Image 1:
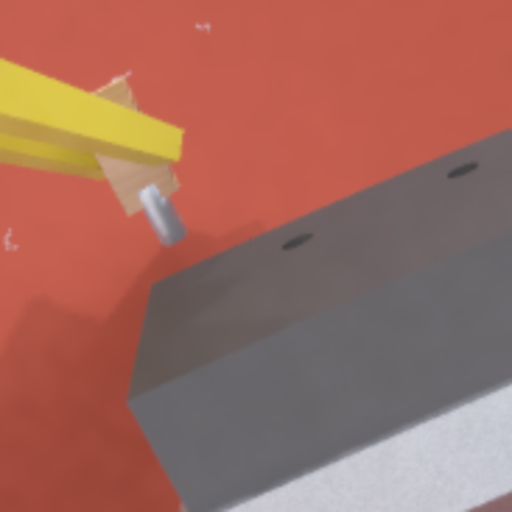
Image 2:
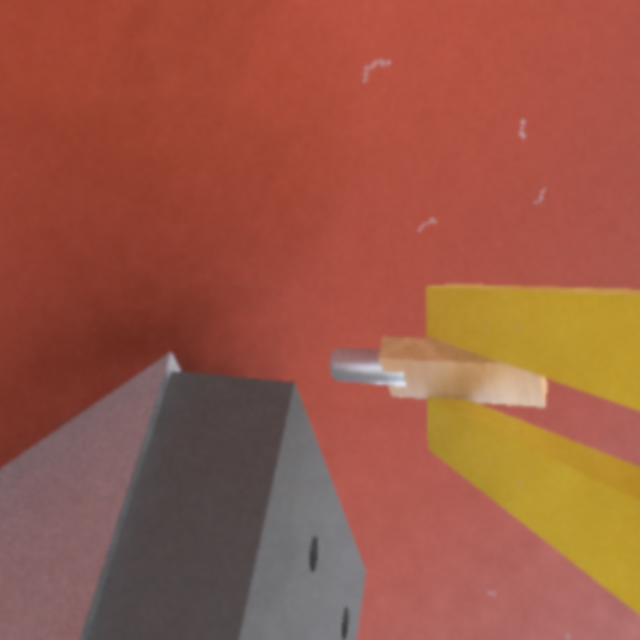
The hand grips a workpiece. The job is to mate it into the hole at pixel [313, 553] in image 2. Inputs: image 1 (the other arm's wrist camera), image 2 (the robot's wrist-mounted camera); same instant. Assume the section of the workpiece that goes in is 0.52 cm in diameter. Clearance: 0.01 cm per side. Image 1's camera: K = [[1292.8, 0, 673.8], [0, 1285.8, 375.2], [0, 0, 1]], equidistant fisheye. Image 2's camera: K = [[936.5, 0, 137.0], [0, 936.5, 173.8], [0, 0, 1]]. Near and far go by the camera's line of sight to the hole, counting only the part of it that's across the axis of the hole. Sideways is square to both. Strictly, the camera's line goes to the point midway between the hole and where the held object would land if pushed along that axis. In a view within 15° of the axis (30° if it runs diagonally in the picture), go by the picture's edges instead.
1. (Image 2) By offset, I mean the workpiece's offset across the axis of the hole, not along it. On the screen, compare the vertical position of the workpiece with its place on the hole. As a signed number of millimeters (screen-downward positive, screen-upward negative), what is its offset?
-28.7 mm
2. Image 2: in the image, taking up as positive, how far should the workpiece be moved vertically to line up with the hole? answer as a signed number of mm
-28.7 mm
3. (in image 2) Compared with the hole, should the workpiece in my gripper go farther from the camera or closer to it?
It should go farther from the camera.
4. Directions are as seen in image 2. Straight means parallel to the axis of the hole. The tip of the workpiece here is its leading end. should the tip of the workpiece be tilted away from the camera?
no
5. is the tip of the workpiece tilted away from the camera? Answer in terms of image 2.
yes
